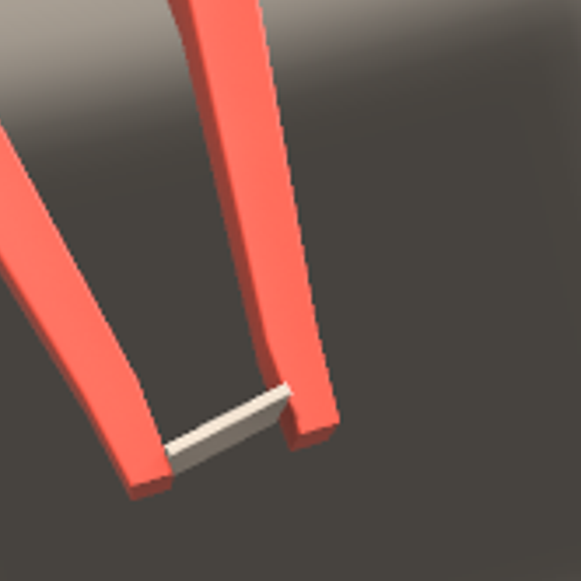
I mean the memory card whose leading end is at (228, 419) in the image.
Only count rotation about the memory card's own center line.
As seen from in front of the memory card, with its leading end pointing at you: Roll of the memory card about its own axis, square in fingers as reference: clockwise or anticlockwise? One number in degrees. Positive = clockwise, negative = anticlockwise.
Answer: -10
